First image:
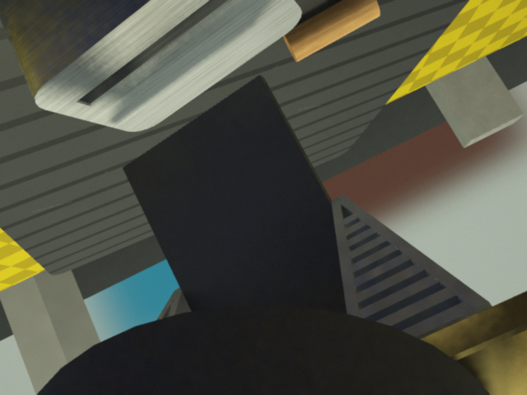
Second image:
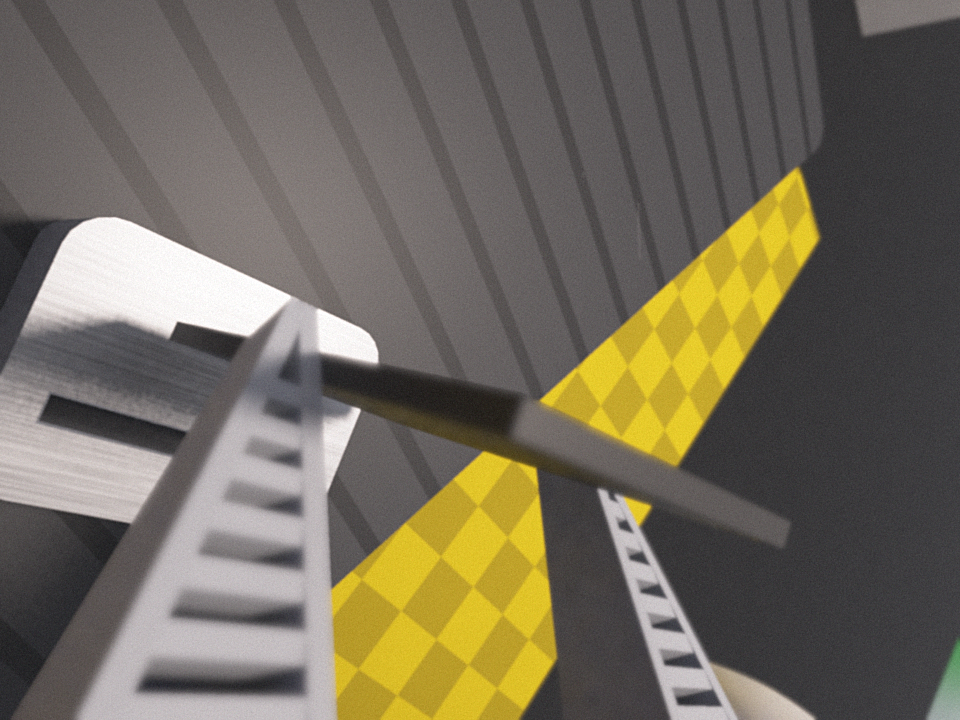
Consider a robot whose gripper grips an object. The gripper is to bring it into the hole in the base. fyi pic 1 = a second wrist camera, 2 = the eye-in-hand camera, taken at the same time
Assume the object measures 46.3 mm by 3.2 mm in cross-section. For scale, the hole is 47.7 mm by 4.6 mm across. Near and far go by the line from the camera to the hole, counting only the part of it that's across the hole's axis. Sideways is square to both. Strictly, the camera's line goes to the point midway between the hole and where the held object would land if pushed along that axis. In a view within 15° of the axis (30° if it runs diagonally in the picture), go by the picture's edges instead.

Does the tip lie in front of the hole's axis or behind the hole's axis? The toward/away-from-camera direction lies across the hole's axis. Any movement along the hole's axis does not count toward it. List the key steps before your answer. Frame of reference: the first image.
The first image: tip at (190, 124), hole at (158, 47)
The second image: tip at (301, 378), hole at (192, 447)
Let g be the gap along the axis, d the offset away from the first image's camera, and s the offset to the right in the first image
s ≈ -1.2 mm
In the first image it looks 20.8 mm out along the axis: 0.86 g + 0.52 d = 20.8
In the second image it looks -20.2 mm across the axis (down is positive): -1.0 d + 0.04 s = -20.2
Solving: g = 12.0 mm, d = 20.2 mm
So: Behind
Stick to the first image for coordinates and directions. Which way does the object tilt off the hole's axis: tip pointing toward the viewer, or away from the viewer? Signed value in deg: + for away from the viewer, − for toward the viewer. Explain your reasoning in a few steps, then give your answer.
If it were straight, the object would be seen about 67° from end-on
It's seen about 70° from end-on
Its back end leans 70 - 67 = 3° away from the viewer, so its tip points toward the viewer
So: -3
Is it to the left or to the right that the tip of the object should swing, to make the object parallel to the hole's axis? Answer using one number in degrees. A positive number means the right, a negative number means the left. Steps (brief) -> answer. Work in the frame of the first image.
Tip at (190, 124)
50 mm back along its center line: (277, 293)
If it were straight, that would be at (274, 294)
The difference has a component of 2.8 px to the right
At about 4.03 px/mm, that's 2.8 / 4.03 = 0.7 mm
Its back end leans asin(0.7 / 50) = 1° that way, so its tip points to the left
So: 1
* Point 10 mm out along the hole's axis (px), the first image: (175, 83)
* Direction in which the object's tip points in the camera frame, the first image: [-0.46, -0.87, 0.17]
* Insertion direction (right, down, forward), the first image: [-0.45, -0.87, 0.21]
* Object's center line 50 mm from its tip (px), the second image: (488, 433)
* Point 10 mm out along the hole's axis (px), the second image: (210, 462)
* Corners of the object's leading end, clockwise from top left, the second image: (176, 320), (404, 408), (399, 424), (168, 339)
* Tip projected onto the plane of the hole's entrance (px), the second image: (274, 367)
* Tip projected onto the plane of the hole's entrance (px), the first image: (171, 86)
